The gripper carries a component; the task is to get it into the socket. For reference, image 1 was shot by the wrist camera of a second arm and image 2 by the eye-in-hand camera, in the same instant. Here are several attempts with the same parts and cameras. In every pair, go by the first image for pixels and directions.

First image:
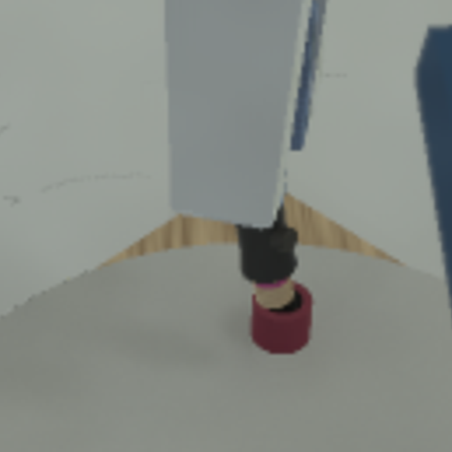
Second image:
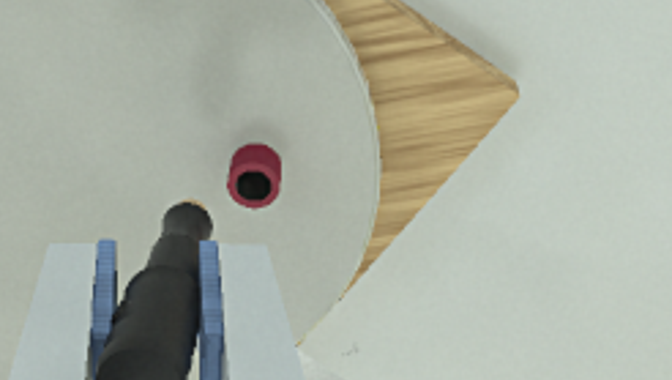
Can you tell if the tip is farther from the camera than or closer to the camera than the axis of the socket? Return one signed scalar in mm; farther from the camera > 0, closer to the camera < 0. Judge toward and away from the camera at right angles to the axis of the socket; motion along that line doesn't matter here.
-8.0

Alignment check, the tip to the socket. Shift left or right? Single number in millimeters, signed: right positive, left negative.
0.9

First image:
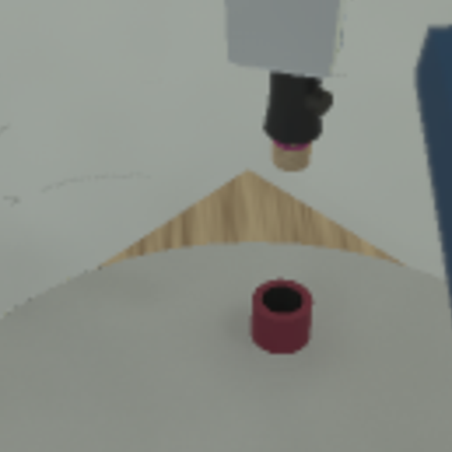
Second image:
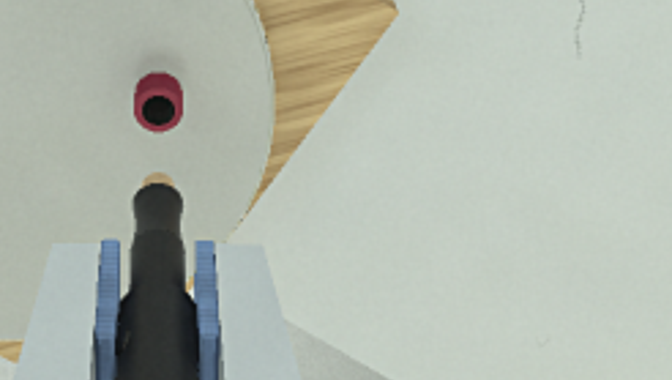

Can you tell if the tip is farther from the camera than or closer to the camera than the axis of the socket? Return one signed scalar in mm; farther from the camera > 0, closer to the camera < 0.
0.0

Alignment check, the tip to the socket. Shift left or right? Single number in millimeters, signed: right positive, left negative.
0.0

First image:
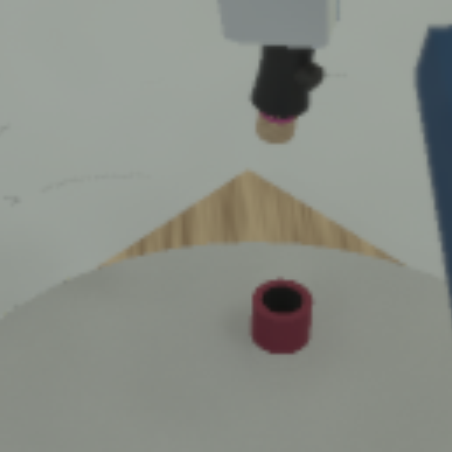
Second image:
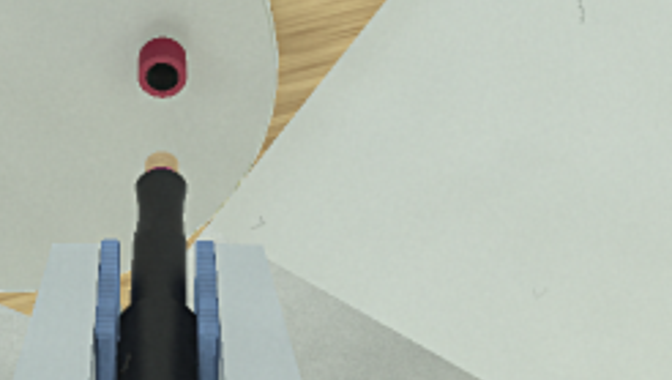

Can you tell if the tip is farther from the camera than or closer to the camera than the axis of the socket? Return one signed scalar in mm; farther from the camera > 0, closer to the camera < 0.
0.3

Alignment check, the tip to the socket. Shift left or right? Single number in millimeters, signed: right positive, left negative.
2.1

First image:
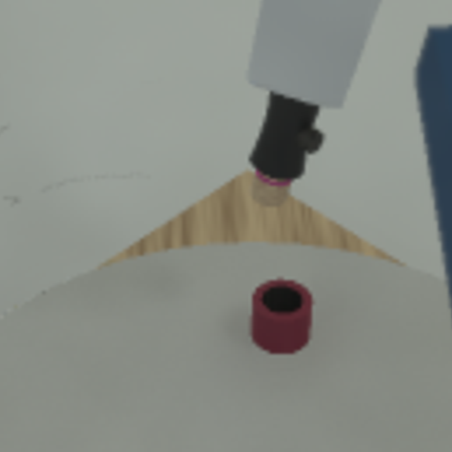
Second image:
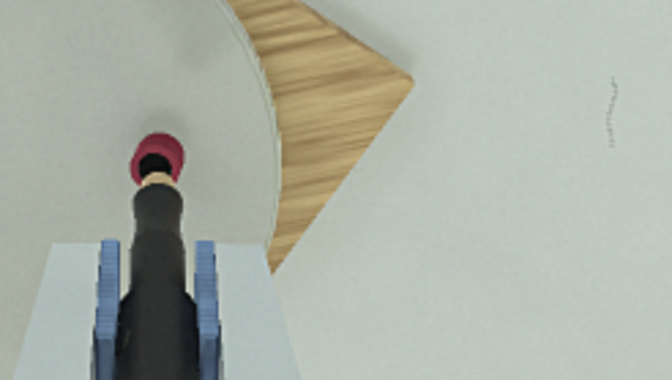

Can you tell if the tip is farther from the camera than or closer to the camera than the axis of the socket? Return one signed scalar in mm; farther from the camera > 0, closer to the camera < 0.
2.9

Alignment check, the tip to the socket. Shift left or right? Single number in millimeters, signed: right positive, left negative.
2.5
